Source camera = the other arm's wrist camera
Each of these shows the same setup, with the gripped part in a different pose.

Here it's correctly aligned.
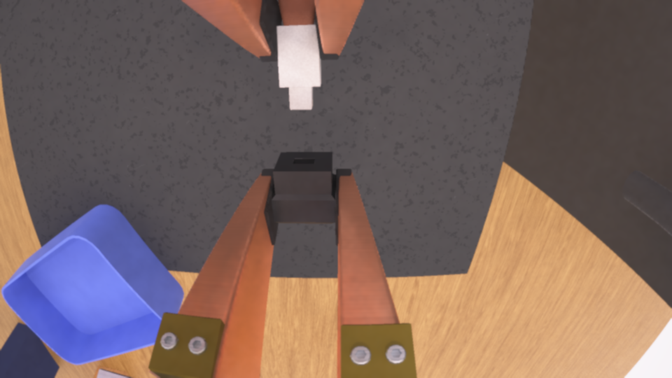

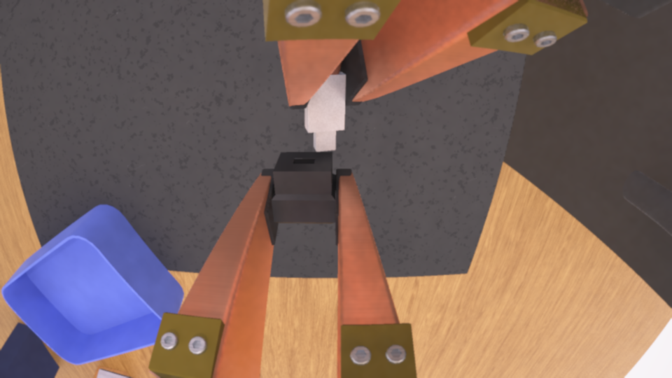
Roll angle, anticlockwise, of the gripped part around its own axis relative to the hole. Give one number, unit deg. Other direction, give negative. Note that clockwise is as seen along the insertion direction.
16

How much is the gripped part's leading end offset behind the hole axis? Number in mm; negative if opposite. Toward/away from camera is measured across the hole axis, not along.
5.0

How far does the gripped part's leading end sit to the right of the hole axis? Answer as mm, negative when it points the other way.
8.4

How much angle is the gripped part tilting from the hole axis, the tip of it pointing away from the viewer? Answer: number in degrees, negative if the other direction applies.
0
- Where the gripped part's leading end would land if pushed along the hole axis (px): (324, 155)
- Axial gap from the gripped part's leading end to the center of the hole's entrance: 2.9 mm

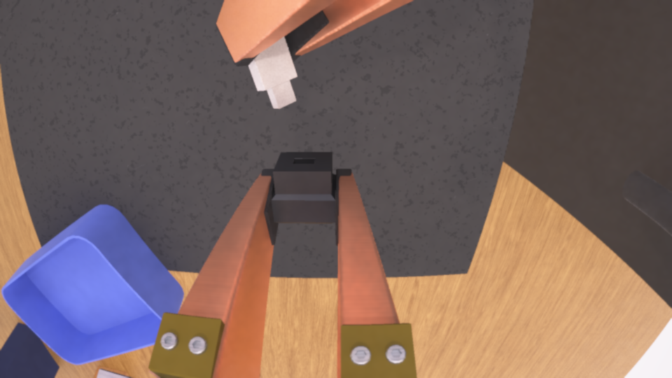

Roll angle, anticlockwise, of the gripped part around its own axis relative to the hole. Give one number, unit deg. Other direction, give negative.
39

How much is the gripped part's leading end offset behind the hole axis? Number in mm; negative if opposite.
4.9

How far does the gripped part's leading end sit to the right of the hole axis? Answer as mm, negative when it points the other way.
-6.3

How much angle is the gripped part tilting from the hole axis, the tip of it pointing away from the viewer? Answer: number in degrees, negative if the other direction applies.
-3
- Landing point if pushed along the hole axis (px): (288, 157)
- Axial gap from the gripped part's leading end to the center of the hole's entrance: 22.4 mm

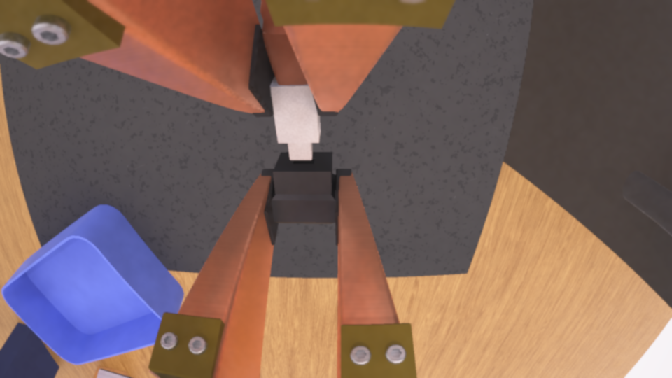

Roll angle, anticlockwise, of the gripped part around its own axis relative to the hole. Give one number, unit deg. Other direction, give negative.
-1

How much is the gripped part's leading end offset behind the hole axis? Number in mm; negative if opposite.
-6.9

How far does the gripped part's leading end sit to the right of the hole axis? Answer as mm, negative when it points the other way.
-0.9

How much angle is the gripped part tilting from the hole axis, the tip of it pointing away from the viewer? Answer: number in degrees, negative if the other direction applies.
15
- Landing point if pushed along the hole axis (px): (302, 168)
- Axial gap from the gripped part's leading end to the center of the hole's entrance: 5.2 mm

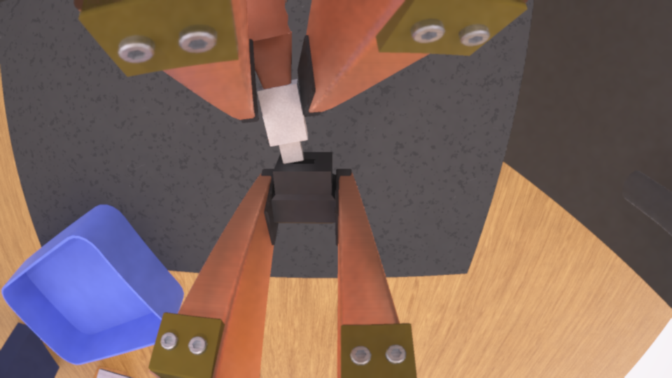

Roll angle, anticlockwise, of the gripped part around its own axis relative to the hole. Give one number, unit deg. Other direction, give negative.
5

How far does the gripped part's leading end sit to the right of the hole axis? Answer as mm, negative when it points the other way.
-4.2

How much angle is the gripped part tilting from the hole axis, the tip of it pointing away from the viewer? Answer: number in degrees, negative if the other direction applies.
2
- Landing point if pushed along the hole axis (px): (293, 161)
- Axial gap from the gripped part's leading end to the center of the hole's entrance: 0.8 mm

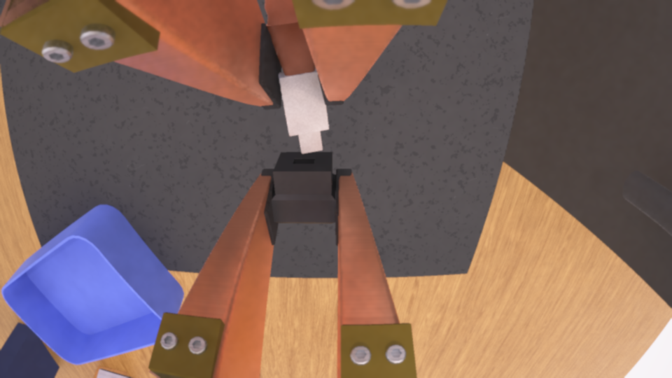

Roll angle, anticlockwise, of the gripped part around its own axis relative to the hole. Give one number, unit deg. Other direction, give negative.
11

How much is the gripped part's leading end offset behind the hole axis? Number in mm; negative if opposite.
-2.8

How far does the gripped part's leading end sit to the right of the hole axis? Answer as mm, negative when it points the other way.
3.1

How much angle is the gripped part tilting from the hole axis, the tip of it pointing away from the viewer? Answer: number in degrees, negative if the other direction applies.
7
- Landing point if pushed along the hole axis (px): (312, 163)
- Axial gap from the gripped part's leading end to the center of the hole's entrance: 6.1 mm

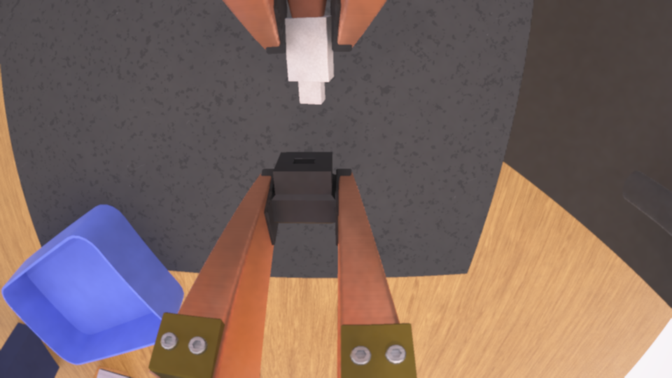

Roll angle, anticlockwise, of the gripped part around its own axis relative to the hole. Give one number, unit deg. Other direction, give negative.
-13

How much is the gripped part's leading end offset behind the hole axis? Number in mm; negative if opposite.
-3.3

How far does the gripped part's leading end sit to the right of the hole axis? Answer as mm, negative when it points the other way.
4.1

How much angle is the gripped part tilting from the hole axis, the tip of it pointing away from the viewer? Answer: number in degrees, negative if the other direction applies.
6
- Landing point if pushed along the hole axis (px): (314, 163)
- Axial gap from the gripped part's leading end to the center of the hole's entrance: 25.0 mm

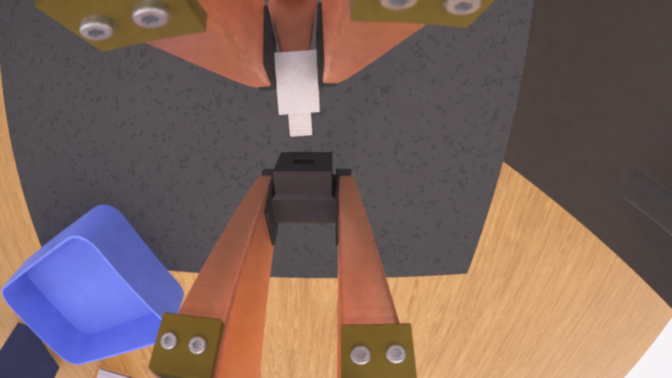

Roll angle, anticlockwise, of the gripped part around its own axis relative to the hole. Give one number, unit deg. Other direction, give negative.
6

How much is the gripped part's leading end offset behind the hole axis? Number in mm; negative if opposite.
-3.6

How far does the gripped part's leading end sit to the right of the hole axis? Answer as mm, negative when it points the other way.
-0.6

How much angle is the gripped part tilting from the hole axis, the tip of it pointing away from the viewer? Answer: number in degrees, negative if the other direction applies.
-3
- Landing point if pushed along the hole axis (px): (302, 164)
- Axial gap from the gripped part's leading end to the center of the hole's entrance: 12.8 mm
